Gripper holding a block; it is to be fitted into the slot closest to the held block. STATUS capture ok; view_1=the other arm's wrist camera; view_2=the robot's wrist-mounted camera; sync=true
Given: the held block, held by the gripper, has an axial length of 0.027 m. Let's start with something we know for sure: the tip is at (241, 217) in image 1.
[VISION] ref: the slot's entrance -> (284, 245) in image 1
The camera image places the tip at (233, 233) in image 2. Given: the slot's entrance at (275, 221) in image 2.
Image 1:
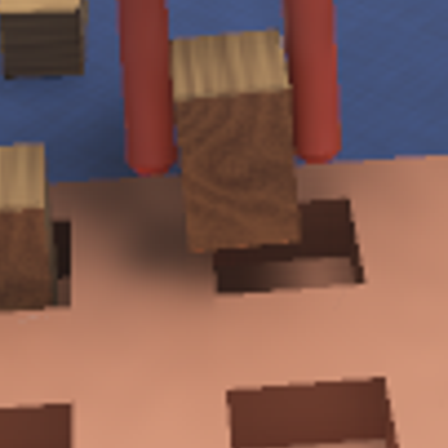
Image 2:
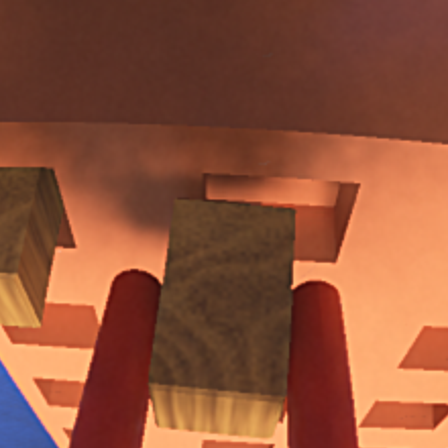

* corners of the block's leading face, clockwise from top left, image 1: (188, 193), (287, 183), (296, 242), (193, 252)
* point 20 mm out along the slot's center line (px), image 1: (281, 130)
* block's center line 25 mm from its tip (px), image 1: (228, 71)
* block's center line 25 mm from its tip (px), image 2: (216, 403)
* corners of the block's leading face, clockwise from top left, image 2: (179, 198), (291, 207), (281, 264), (182, 255)
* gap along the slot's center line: 4 mm
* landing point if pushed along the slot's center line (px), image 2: (234, 210)
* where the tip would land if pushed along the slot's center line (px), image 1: (242, 238)
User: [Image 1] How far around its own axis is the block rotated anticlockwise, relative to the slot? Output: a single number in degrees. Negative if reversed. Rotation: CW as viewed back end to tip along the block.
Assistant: 0
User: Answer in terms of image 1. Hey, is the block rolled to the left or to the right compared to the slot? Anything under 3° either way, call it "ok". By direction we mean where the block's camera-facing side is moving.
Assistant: ok
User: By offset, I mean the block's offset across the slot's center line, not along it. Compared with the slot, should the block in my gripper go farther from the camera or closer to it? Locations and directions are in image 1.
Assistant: It should go closer to the camera.
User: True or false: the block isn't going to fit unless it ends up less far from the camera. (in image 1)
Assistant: True
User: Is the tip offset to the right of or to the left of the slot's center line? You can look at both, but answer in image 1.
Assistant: left
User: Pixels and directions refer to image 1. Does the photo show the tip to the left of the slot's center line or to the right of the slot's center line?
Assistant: left
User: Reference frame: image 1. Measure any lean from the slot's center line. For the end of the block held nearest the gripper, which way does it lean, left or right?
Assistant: left
